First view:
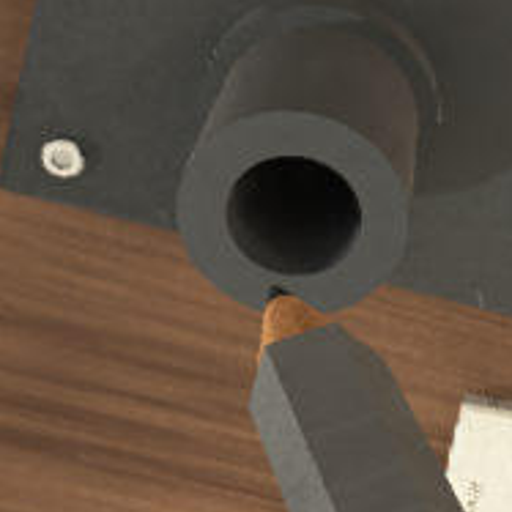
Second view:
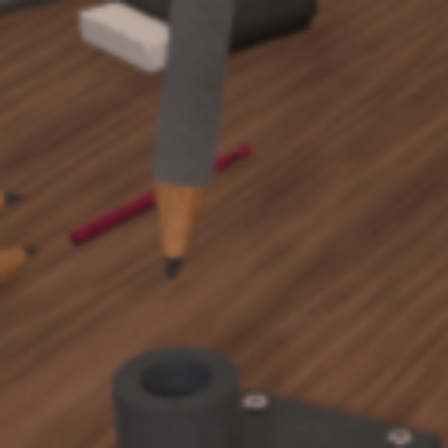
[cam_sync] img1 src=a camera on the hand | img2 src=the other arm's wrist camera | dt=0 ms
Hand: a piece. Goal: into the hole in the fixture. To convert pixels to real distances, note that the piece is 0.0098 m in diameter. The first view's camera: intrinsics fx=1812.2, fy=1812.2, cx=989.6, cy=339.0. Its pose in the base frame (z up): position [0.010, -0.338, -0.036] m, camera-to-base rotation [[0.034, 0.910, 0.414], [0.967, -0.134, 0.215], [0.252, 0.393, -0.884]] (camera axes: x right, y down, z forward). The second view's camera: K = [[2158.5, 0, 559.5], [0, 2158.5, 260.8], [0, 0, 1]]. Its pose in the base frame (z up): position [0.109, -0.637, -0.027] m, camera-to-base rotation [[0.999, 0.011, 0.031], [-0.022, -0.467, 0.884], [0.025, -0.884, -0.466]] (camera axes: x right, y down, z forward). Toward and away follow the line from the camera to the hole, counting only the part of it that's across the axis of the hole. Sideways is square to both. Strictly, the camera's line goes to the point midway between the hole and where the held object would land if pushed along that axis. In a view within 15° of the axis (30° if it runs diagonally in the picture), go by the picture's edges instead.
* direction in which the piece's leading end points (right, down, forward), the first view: [-0.49, -0.46, 0.74]
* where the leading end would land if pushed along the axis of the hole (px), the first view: [294, 219]
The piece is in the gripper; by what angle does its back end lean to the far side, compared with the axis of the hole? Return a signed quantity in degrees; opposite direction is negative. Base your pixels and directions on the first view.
+1.1
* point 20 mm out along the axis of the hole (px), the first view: [271, 303]
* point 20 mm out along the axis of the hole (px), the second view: [167, 258]
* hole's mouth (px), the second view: [175, 378]
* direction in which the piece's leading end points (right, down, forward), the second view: [-0.15, 0.97, 0.22]
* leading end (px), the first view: [275, 290]
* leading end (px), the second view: [171, 279]
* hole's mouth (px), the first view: [294, 216]
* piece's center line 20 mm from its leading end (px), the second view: [186, 144]
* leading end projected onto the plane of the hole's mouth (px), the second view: [177, 378]
